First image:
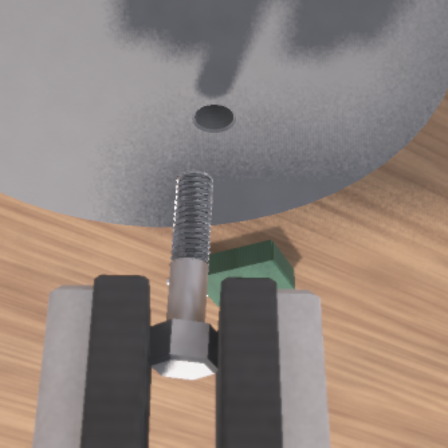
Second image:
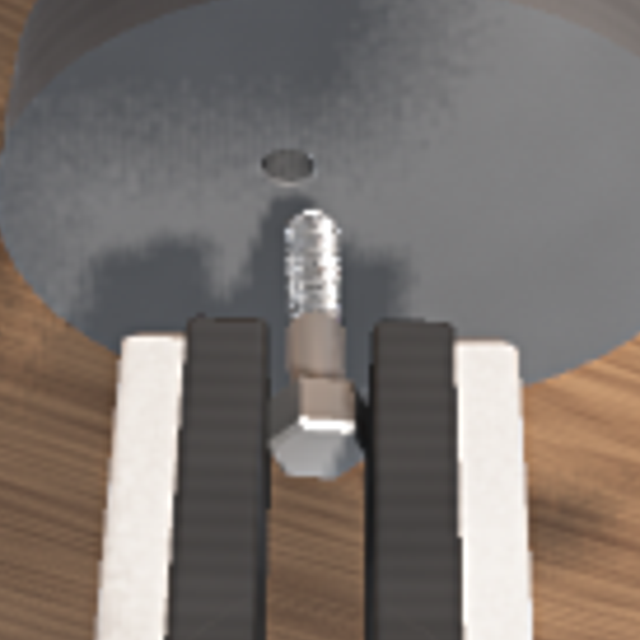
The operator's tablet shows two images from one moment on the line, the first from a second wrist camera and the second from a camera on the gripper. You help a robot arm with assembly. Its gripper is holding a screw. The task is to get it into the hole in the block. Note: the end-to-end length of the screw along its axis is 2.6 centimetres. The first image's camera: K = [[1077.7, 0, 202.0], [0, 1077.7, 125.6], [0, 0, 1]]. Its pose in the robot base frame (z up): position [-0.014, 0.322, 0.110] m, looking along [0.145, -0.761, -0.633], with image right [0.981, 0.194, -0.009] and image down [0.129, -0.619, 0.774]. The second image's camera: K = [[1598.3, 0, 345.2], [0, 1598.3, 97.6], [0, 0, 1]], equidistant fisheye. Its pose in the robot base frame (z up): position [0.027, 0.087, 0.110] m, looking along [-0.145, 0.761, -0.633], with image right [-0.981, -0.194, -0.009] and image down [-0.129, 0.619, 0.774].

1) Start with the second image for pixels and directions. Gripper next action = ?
Tilt the screw's tail end 2.4° left and 9.4° farther from the camera, pivoting on its tip. Move the screw 2.4 mm left and 2.1 mm farther from the camera. Then guide it straight in.

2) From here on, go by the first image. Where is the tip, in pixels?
(195,178)

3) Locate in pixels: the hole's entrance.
(214,119)

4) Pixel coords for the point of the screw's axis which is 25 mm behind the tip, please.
(182,362)

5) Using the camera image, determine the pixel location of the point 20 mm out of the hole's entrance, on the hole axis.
(213,242)

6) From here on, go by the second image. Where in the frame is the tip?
(311,228)

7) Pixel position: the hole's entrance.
(288,168)

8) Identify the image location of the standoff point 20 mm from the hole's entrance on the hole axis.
(282,344)

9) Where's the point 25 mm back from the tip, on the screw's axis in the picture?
(319,444)

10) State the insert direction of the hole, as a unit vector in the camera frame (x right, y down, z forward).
[0.01, -0.77, 0.63]

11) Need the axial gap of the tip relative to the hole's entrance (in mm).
8.6 mm

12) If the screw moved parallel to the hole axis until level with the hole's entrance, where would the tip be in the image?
(313,156)

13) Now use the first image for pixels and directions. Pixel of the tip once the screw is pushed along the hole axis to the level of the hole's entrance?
(196,128)
